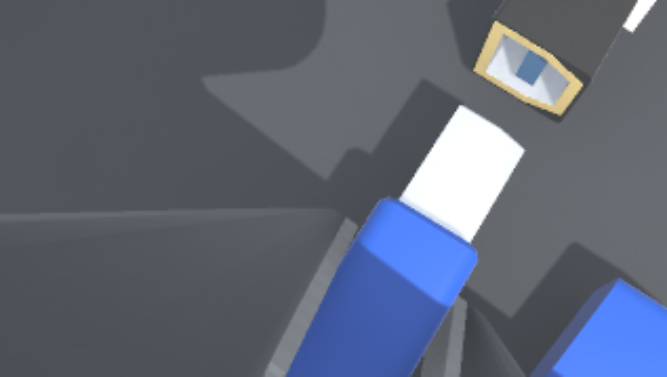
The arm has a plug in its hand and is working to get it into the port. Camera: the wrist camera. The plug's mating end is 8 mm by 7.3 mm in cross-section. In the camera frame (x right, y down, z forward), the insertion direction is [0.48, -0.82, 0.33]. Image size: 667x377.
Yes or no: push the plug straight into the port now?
Yes. It's lined up and straight, so guide it straight in.
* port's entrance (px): (527, 73)
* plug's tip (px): (486, 139)
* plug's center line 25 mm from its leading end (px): (350, 362)
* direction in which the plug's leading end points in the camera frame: [0.47, -0.82, 0.33]
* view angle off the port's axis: 61 deg
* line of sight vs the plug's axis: 66 deg
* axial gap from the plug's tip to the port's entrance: 8.6 mm
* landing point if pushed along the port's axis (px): (527, 73)
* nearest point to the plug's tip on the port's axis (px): (486, 139)
